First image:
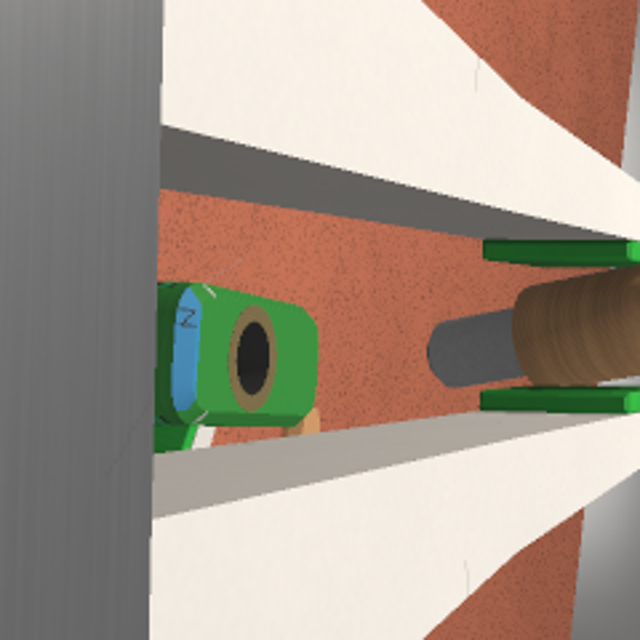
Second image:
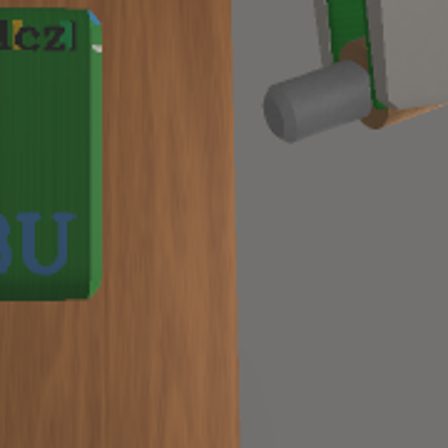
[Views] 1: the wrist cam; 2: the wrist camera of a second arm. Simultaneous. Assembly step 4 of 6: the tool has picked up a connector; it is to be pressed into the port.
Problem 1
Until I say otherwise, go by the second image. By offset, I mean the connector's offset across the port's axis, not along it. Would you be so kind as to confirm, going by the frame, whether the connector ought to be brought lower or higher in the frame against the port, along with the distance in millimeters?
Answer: Lower, 2.4 mm
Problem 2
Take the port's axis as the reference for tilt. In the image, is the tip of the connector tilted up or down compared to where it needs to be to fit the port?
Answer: down
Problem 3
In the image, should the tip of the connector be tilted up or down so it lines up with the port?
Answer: up
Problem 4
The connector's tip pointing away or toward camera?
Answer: toward
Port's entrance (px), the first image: (253, 358)
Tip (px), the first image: (441, 356)
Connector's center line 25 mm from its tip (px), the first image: (624, 322)
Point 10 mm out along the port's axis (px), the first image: (334, 359)
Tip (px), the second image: (273, 117)
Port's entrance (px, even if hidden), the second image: (96, 134)
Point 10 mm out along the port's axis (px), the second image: (171, 134)
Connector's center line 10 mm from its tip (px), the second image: (337, 94)
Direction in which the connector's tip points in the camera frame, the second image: [-0.91, 0.31, -0.27]
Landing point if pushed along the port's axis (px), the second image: (95, 116)
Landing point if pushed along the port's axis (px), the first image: (244, 353)
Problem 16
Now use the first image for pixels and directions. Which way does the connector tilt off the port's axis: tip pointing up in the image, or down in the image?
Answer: Down
